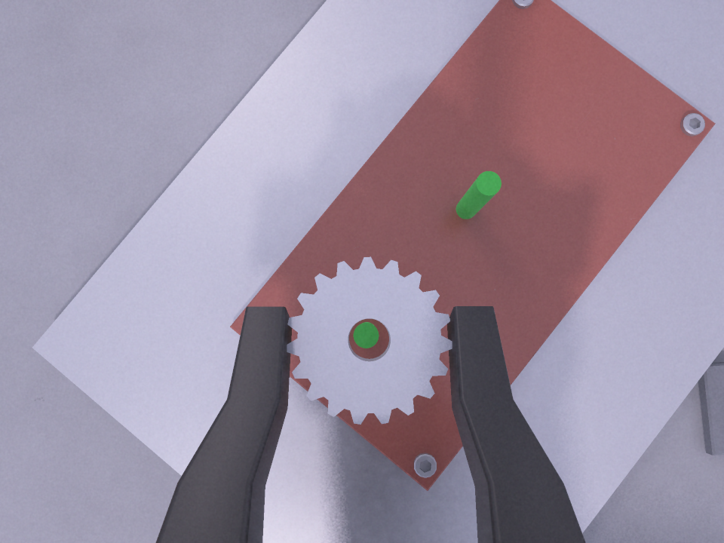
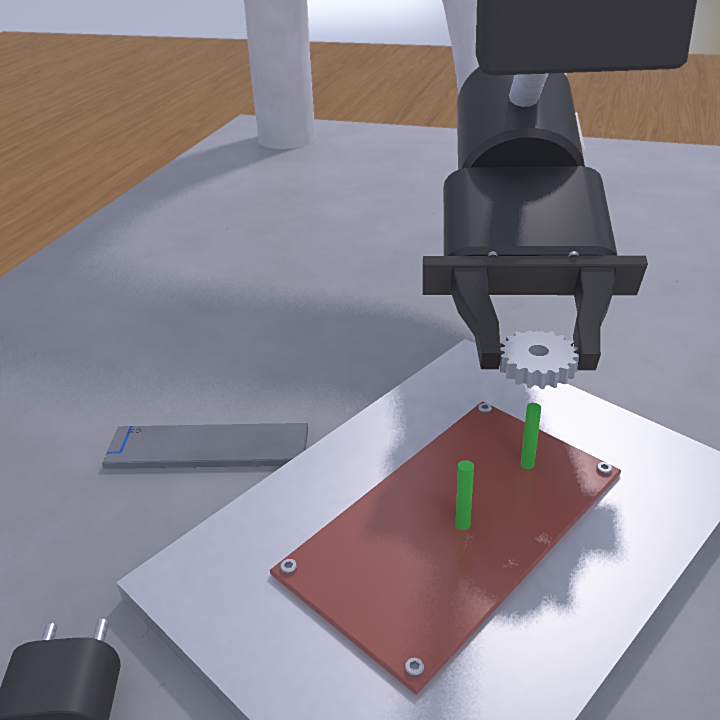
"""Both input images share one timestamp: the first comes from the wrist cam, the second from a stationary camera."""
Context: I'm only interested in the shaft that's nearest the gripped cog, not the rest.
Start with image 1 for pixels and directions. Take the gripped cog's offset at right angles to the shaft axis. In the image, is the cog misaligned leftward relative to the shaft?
No
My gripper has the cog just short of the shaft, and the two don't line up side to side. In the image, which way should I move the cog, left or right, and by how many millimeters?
Left, 1 mm
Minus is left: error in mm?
1 mm
